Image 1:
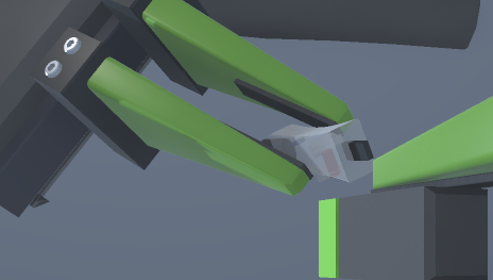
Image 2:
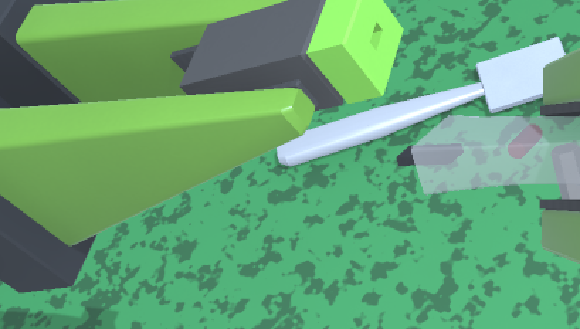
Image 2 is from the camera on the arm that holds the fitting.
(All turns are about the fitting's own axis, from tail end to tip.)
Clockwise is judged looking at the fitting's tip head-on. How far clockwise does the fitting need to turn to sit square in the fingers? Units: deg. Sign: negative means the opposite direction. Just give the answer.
-27

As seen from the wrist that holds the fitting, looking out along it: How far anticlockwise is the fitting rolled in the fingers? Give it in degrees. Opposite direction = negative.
27

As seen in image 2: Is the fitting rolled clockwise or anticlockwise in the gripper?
Anticlockwise

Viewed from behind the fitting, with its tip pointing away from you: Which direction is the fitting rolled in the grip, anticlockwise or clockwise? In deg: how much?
Anticlockwise, 27°
